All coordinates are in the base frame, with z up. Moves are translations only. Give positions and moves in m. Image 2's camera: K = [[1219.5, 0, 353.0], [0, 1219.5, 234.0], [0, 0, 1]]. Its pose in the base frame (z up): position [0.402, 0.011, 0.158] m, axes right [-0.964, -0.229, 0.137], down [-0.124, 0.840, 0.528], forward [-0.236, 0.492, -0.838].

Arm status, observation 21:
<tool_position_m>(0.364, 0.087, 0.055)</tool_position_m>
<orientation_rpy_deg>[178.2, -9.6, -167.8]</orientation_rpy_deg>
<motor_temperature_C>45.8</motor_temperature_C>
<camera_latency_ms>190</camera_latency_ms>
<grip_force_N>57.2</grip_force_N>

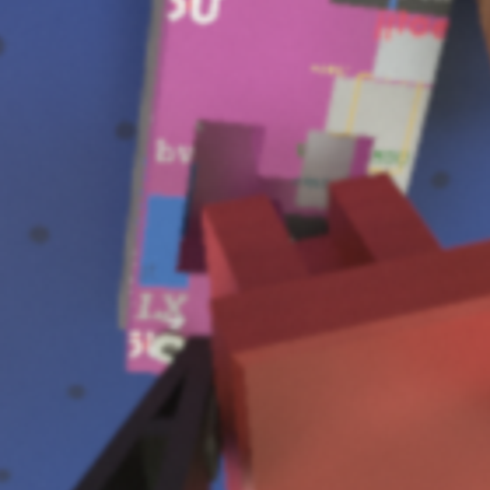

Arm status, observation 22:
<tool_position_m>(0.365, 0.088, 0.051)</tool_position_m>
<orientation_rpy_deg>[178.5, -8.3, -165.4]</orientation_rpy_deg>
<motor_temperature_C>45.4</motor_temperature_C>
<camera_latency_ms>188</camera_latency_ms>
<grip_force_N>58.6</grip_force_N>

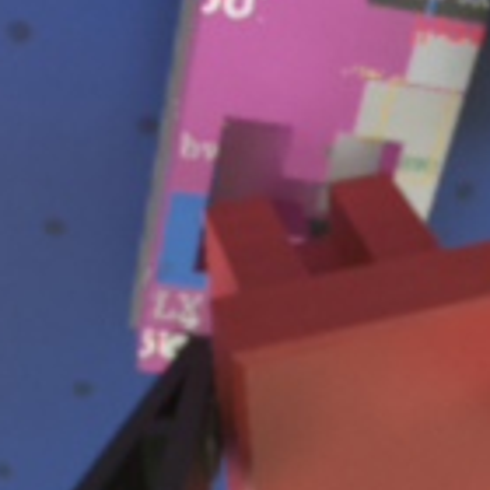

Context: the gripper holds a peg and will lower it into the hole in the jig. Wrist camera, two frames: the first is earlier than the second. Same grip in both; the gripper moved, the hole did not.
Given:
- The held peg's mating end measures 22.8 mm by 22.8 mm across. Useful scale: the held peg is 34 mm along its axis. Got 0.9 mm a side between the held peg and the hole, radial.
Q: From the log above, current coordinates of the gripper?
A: (0.365, 0.088, 0.051)
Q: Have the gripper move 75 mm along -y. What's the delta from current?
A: (0.000, -0.075, 0.000)
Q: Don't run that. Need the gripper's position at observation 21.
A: (0.364, 0.087, 0.055)
